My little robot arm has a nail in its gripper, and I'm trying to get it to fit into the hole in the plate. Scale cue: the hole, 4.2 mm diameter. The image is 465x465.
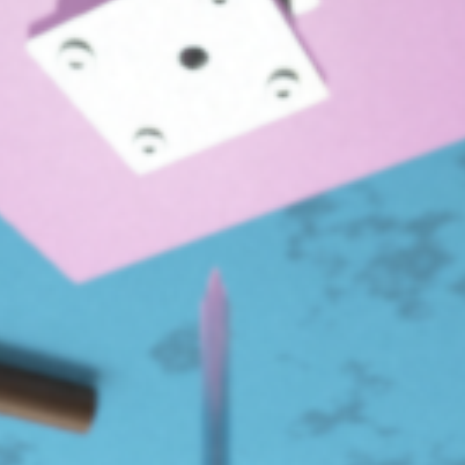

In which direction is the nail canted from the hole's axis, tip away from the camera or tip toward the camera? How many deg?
0°
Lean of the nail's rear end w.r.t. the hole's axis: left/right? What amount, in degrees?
Left, 1°
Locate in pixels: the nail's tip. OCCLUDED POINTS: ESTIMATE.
[215, 270]
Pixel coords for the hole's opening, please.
[193, 58]
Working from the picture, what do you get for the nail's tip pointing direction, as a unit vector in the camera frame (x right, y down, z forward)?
[-0.02, -0.86, 0.52]
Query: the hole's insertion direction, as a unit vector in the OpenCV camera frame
[-0.04, -0.85, 0.52]
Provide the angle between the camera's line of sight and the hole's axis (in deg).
41°
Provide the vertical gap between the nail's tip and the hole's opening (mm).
42 mm
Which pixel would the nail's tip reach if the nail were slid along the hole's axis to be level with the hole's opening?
[209, 60]
